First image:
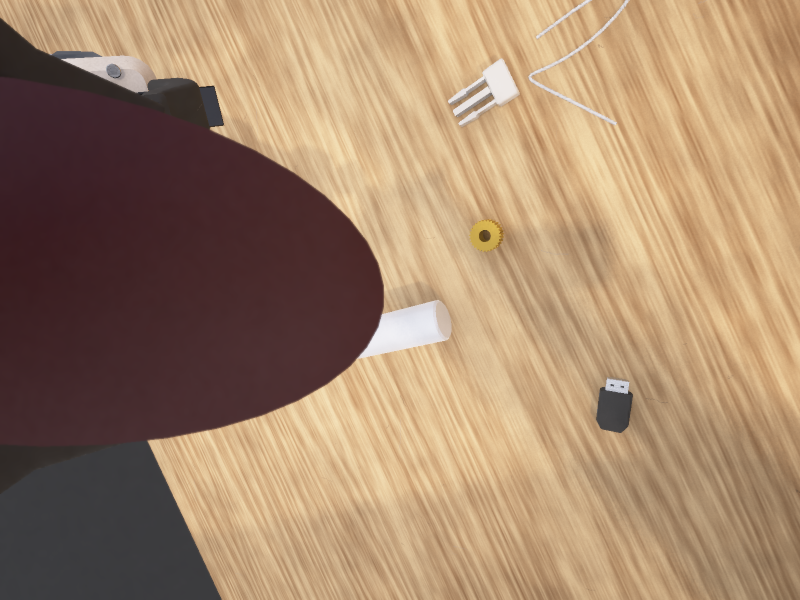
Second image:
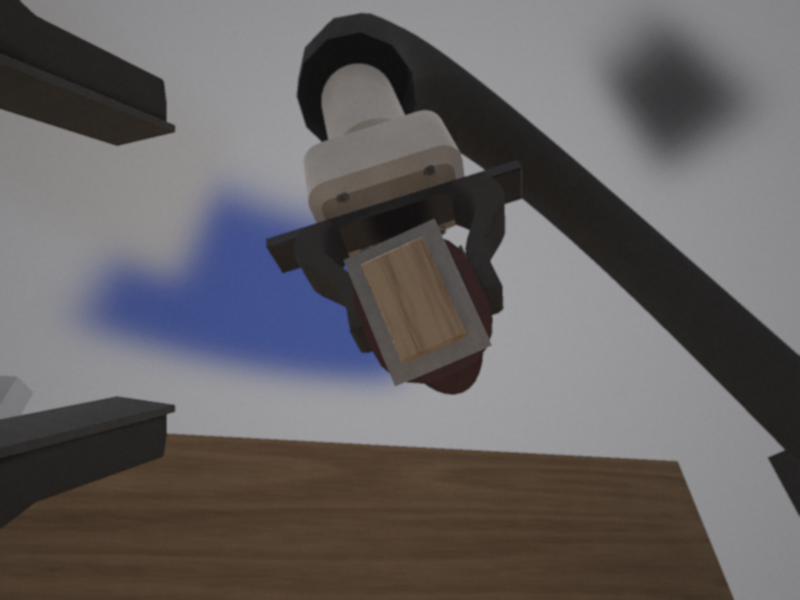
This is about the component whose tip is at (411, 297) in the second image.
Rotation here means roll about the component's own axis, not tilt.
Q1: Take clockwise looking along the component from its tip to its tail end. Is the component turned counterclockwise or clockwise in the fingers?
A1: counterclockwise
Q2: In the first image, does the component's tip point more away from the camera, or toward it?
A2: away
